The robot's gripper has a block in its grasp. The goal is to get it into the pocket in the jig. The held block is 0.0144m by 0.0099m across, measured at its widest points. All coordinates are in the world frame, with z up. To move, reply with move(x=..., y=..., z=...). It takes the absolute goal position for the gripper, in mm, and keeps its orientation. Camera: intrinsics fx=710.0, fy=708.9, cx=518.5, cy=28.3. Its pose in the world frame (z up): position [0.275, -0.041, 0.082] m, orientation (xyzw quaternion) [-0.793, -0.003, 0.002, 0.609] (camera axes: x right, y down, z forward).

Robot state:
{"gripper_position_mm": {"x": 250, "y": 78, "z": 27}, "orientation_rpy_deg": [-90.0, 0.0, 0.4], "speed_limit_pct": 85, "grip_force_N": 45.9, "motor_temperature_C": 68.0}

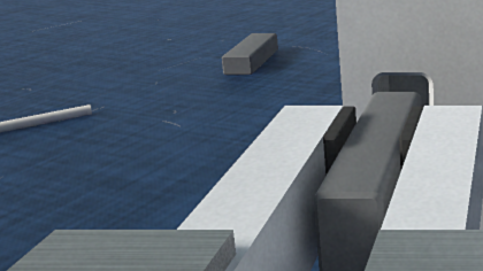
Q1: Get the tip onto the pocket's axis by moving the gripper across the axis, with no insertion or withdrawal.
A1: move(x=250, y=78, z=27)
